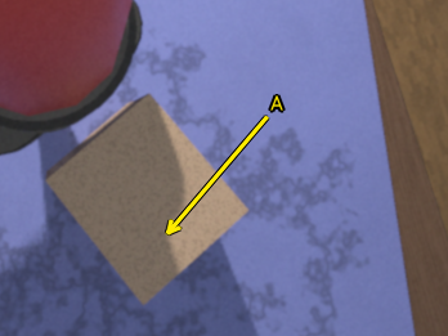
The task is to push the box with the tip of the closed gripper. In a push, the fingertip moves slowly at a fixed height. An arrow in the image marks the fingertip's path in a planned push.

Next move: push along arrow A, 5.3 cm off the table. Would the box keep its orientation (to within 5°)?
No
